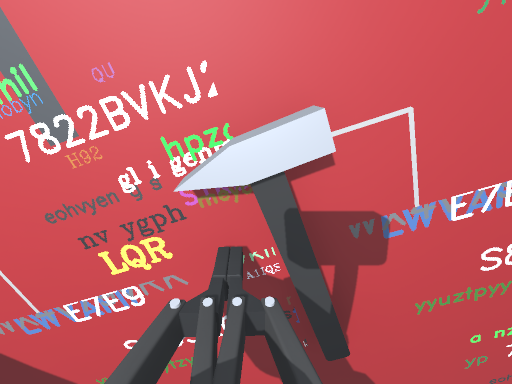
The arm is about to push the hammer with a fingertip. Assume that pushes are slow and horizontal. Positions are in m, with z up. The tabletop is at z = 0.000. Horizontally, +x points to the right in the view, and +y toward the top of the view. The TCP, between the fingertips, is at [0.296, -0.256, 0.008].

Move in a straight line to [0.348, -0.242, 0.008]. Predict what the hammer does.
It slides, and turns counterclockwise by about 30° (seen from above).

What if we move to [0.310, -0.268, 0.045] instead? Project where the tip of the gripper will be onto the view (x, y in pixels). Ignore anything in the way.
[254, 320]
